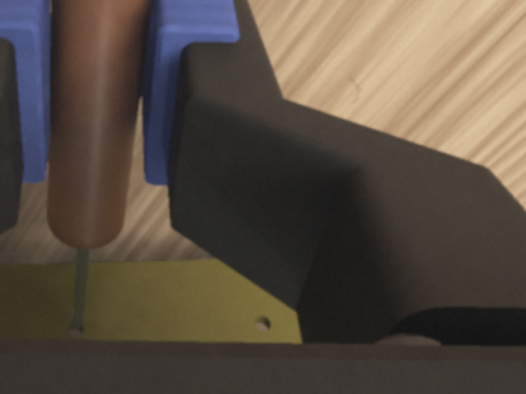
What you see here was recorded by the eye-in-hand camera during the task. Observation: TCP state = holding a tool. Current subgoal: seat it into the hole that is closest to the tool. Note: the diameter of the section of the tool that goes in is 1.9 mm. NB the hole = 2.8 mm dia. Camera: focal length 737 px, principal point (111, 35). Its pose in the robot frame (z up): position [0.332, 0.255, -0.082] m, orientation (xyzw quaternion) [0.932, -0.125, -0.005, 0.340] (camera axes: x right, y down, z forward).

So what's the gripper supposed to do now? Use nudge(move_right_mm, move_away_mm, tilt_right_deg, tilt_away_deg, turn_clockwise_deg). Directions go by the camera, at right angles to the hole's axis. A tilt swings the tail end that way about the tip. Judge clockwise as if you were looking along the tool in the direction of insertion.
nudge(-0.3, 0.0, 0, 0, 0)

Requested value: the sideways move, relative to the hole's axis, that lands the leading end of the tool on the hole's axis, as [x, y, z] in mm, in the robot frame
[-0.3, 0.1, -0.1]

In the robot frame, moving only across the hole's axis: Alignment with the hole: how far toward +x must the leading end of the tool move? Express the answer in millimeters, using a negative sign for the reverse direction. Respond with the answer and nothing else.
0

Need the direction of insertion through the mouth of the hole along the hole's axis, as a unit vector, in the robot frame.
[-0.31, -0.95, 0.00]

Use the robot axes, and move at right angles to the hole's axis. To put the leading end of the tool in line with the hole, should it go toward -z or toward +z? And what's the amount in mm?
0 mm

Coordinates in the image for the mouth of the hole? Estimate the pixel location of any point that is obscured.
(75, 329)

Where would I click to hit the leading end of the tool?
(77, 329)

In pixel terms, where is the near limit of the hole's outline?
(74, 337)

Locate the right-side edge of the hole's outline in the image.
(83, 330)

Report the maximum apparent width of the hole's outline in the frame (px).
17

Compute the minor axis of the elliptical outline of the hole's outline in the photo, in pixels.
16

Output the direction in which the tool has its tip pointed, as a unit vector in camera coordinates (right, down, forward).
[-0.07, 0.78, 0.63]

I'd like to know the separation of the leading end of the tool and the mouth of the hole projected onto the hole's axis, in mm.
0

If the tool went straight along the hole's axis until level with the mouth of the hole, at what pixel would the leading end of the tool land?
(77, 330)

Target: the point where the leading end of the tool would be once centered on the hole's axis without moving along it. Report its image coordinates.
(75, 329)
